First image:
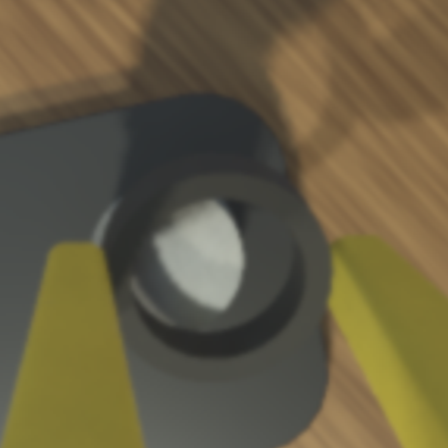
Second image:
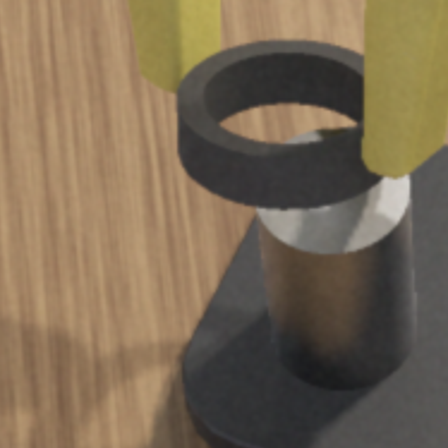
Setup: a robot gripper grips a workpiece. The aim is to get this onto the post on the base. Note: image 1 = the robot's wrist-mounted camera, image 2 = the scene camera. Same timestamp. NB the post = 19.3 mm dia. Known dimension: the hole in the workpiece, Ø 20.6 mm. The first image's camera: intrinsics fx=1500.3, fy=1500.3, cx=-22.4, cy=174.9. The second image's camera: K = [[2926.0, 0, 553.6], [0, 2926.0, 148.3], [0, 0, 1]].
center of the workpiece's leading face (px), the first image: (209, 255)
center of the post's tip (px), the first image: (165, 259)
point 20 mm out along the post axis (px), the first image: (160, 274)
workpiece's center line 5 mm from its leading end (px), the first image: (215, 271)
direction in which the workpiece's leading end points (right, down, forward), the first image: [0.00, -0.34, 0.94]
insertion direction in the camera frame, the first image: [0.15, -0.03, 0.99]
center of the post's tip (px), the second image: (332, 189)
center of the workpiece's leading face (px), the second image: (288, 149)
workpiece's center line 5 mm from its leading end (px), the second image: (288, 115)
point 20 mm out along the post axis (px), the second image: (323, 91)
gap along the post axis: 5.6 mm
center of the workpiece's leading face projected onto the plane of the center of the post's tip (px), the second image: (291, 176)
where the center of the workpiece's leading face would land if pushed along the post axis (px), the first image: (209, 251)
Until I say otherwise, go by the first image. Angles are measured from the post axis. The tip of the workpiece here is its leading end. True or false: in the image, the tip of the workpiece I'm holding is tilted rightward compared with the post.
False
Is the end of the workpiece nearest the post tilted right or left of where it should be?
left
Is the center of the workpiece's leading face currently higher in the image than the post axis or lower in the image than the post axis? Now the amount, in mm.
higher, 1.0 mm
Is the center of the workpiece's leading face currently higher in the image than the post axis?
yes
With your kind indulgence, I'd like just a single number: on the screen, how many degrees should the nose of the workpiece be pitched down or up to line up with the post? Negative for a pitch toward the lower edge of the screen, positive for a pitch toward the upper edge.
-18.2°
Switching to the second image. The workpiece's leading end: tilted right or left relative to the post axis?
left
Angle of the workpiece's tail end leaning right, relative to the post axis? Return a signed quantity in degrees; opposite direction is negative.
4.7
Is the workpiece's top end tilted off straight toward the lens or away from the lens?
Away from the lens, 19.7 degrees.
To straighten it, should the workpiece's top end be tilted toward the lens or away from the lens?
Toward the lens, 19.7 degrees.
